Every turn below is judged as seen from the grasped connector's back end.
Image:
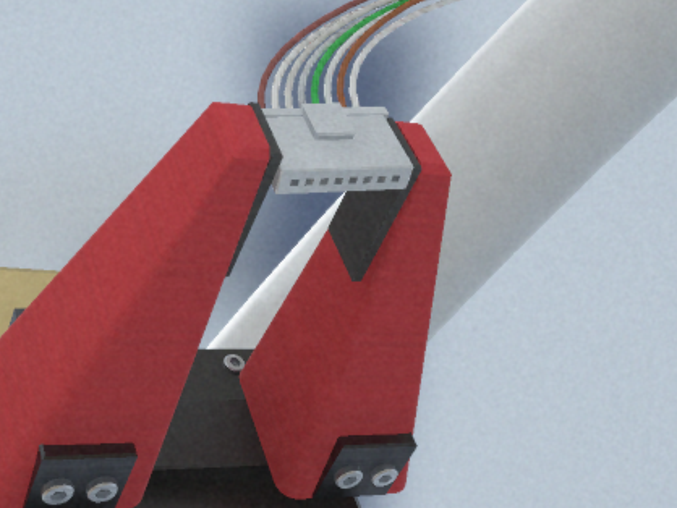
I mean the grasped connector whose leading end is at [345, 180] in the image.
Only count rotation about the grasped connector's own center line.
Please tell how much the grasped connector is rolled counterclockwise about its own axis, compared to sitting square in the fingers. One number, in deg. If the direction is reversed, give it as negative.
-8.4
